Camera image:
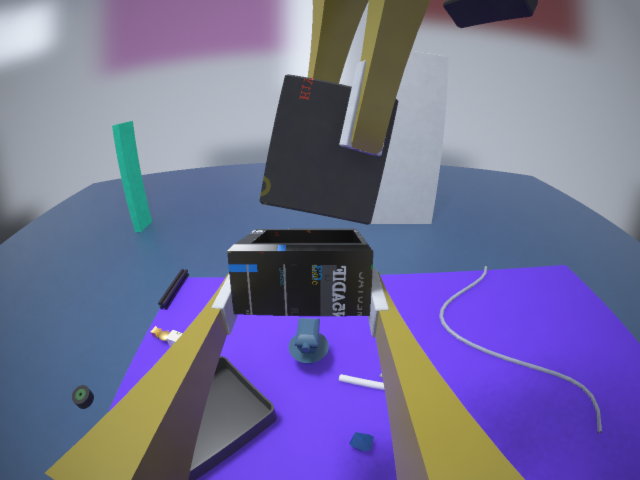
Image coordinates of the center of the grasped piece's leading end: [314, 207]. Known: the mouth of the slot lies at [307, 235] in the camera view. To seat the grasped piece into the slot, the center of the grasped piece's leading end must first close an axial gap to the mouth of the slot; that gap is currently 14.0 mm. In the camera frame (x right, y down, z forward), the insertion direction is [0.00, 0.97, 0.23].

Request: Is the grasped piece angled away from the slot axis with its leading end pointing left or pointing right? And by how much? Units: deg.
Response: 12° left
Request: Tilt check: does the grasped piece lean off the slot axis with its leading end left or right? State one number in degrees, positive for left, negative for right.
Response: 12
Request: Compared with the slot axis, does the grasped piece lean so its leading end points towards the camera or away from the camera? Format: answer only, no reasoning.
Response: away
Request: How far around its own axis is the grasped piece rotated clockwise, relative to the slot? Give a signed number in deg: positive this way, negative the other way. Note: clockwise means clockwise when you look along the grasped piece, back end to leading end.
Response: -3
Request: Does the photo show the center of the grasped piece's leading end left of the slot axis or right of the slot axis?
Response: right
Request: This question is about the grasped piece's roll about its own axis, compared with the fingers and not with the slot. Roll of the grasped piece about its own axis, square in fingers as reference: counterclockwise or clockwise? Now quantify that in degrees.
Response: 23° clockwise
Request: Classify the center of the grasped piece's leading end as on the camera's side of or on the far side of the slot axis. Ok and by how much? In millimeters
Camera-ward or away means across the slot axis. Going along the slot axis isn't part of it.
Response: Unclear from this view: probably between 16 mm to the camera's side and 4 mm to the camera's side. A closer look or another angle would help.
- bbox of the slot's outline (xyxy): [250, 229, 362, 243]
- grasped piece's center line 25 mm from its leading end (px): [326, 153]
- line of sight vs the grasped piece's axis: 82°
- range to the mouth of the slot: 13.8 cm
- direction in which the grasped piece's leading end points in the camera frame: [-0.20, 0.94, 0.29]
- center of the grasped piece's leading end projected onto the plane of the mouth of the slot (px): [314, 238]
